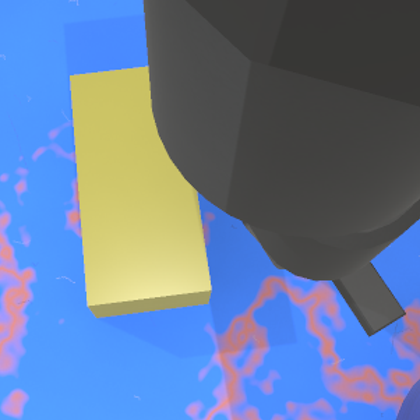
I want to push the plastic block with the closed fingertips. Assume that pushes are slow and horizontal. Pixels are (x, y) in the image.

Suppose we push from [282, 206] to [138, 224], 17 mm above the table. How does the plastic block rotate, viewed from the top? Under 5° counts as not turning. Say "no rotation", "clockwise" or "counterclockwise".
clockwise
